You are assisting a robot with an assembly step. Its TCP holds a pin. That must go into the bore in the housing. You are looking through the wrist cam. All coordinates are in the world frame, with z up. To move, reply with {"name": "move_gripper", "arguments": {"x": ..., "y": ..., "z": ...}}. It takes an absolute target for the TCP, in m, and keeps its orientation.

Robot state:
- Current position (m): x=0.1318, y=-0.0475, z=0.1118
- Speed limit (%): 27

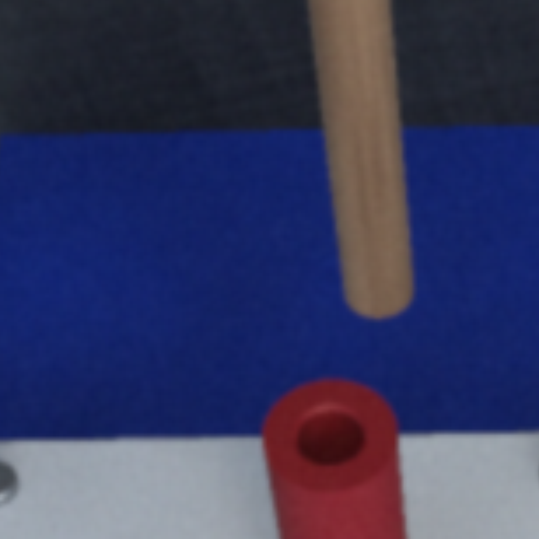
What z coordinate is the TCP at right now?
0.1118
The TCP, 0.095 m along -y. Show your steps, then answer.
Now at x=0.1318, y=-0.0475, z=0.1118
Move by x=0.0000, y=-0.0950, z=0.0000
x: 0.1318 + 0.0000 = 0.1318
y: -0.0475 - 0.0950 = -0.1425
z: 0.1118 + 0.0000 = 0.1118
So: {"name": "move_gripper", "arguments": {"x": 0.1318, "y": -0.1425, "z": 0.1118}}
